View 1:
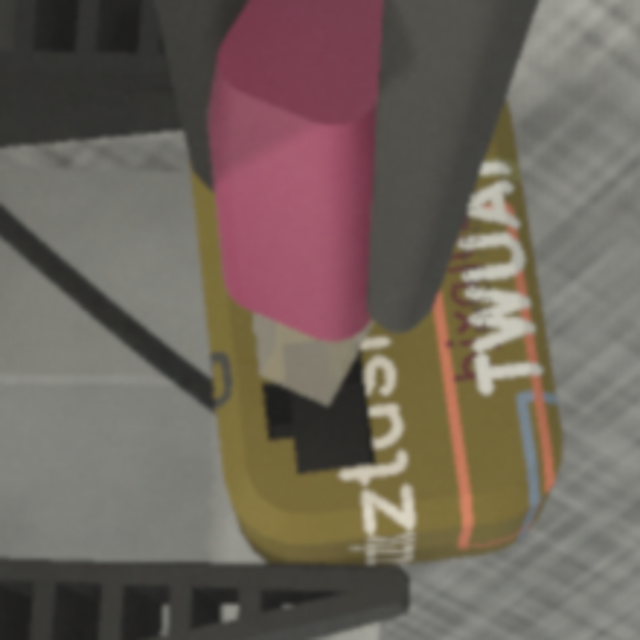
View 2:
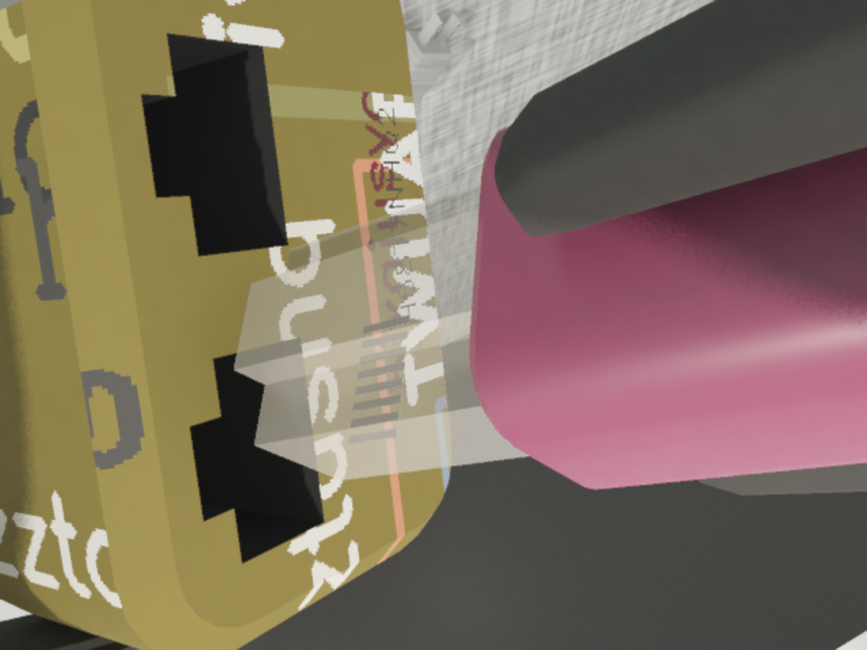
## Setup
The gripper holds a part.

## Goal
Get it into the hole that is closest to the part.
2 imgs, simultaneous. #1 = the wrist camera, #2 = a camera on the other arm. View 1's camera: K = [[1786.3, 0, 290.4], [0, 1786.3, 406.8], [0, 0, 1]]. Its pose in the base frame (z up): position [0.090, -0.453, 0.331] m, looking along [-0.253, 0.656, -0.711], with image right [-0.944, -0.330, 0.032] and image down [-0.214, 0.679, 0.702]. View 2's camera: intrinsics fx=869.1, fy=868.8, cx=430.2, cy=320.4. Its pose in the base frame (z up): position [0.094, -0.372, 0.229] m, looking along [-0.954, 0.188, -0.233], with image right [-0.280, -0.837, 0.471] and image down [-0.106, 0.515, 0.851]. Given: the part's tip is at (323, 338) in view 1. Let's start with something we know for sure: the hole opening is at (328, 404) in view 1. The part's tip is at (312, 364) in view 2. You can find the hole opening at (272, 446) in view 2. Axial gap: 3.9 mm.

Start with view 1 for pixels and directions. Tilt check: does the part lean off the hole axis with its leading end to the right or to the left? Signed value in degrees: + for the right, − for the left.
-2
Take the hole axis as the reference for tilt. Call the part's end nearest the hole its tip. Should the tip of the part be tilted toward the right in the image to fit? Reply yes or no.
yes
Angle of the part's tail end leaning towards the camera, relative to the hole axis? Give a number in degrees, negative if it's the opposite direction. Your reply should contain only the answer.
-10
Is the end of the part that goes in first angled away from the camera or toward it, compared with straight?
toward
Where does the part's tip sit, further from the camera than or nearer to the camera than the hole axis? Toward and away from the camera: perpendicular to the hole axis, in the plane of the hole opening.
Further
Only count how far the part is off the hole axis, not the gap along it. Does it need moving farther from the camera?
No.
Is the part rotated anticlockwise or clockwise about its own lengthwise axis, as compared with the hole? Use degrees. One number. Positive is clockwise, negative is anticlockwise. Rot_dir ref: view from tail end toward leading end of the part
33
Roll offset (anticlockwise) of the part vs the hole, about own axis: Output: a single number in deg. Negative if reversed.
-33
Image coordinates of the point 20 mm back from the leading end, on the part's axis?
(323, 216)
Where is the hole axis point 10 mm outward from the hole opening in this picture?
(325, 372)
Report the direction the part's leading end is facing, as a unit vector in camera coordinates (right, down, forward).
[0.02, 0.43, 0.90]
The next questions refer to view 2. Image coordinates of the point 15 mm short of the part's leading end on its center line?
(544, 309)
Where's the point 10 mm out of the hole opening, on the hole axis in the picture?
(404, 457)
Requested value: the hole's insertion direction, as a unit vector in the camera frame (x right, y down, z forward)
[-0.81, 0.02, 0.59]
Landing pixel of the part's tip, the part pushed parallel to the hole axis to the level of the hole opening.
(264, 364)
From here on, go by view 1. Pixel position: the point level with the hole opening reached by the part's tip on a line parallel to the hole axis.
(324, 351)
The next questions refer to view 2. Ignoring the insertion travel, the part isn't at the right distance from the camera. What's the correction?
Move it farther from the camera.
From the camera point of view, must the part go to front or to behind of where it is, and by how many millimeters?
To behind, 1.1 mm
